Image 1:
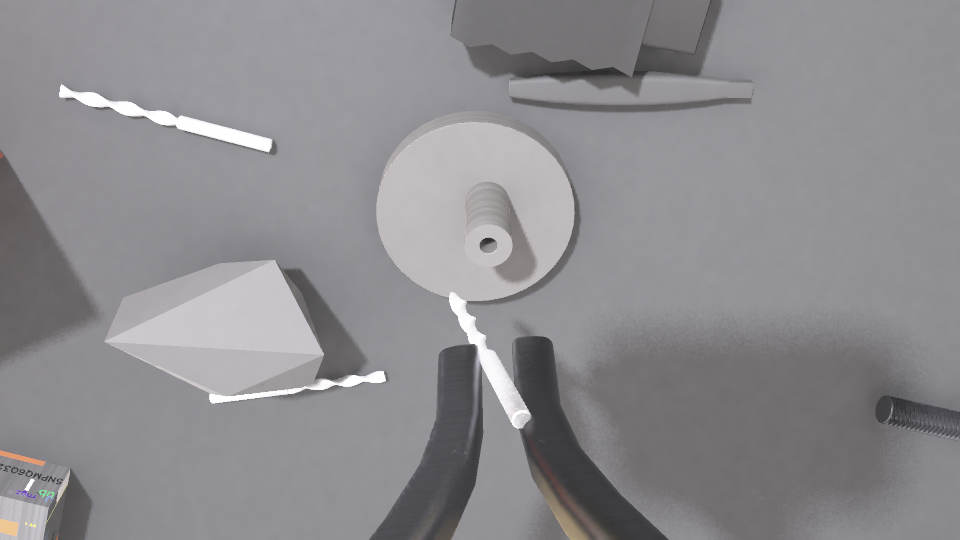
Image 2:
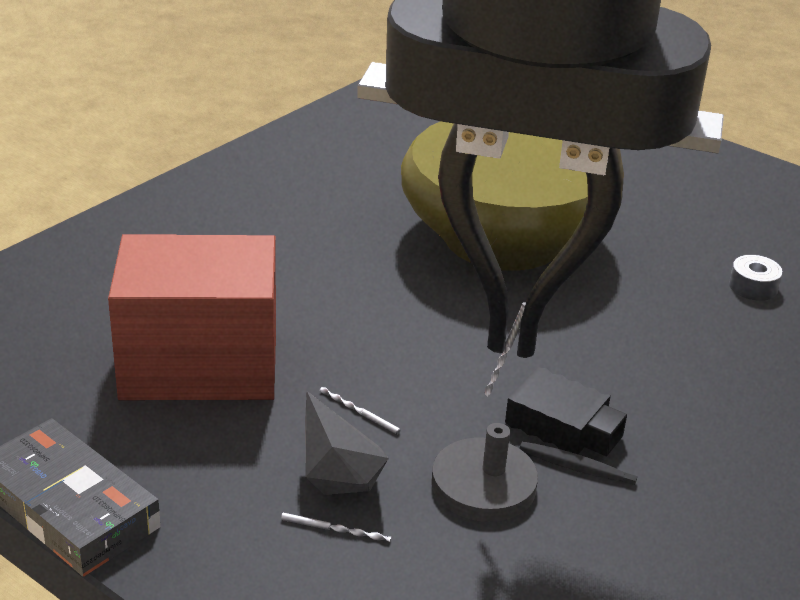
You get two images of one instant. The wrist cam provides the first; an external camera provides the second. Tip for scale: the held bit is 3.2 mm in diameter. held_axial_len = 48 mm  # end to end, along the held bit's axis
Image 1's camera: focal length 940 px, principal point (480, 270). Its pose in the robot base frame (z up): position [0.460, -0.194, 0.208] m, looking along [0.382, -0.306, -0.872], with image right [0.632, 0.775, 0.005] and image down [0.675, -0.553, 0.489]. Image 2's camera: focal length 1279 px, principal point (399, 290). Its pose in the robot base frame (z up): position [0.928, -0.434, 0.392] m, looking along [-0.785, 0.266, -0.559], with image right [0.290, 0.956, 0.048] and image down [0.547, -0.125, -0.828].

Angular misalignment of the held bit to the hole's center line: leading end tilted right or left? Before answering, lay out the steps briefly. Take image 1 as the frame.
Leading end at (455, 298)
30 mm back along its center line: (492, 366)
If it were straight, that would be at (452, 389)
The difference has a component of 40.3 px right
At about 5.92 px/mm, that's 40.3 / 5.92 = 6.8 mm
Its tail end leans asin(6.8 / 30) = 13° that way, so its leading end points left
Final answer: left
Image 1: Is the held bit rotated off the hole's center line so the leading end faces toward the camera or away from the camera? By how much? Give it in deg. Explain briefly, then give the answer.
Leading end at (455, 298)
30 mm back along its center line: (492, 366)
If it were straight, that would be at (452, 389)
The difference has a component of 19.6 px toward the camera
At about 4.83 px/mm, that's 19.6 / 4.83 = 4.1 mm
Its tail end leans asin(4.1 / 30) = 8° that way, so its leading end points away from the camera
Final answer: 8 deg away
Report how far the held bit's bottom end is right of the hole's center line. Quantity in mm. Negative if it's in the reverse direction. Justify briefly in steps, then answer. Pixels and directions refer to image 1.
Leading end at (455, 298), hole at (488, 245)
Gap along the axis ≈ 19.2 mm
Pushed straight in, it lands at (457, 252)
Its miss has a component of 31.4 px left
Scale that way ≈ 4.66 px/mm
Offset = 31.4 / 4.66 = 6.7 mm
Final answer: -6.7
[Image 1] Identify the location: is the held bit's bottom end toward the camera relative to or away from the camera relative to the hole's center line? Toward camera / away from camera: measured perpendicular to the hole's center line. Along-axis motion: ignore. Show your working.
Image 1: leading end at (455, 298), hole at (488, 245)
Image 2: leading end at (486, 394), hole at (498, 430)
Let g be the gap along the axis, d the offset away from image 1's camera, and s the offset to the right in image 1
s ≈ -6.8 mm
In image 1 it looks 10.1 mm out along the axis: 0.47 g + 0.88 d + 0.03 s = 10.1
In image 2 it looks 14.8 mm out along the axis: 0.77 g - 0.62 d - 0.16 s = 14.8
Solving: g = 19.0 mm, d = 1.5 mm
Final answer: away
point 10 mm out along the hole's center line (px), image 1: (489, 268)
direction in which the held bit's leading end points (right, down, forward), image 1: [-0.23, -0.36, 0.91]
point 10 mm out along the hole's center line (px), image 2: (500, 412)
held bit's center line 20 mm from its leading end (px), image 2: (502, 357)
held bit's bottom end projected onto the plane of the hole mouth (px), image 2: (482, 428)
